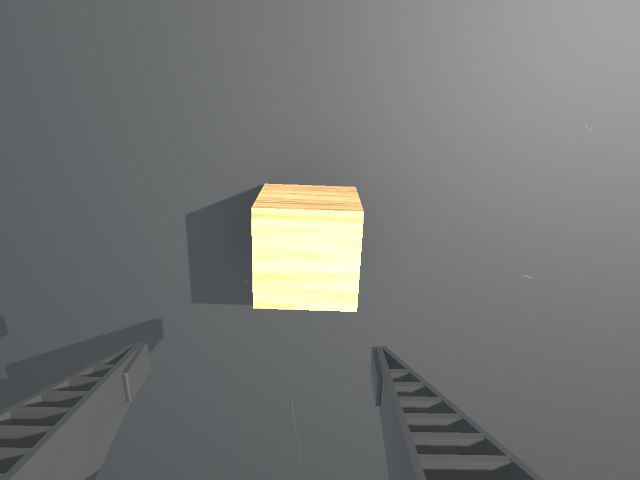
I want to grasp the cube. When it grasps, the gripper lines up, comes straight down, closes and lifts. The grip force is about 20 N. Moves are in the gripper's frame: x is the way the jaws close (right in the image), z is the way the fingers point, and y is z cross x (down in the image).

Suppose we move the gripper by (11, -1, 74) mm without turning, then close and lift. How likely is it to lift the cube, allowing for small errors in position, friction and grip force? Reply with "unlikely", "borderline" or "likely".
borderline

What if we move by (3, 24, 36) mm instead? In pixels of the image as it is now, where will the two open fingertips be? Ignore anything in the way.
(197, 356) and (366, 358)

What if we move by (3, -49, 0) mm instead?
(140, 196) and (393, 201)

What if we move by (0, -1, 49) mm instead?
(193, 284) and (358, 287)

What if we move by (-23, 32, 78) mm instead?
(167, 318) and (303, 320)

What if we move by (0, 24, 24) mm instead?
(180, 372) and (360, 375)
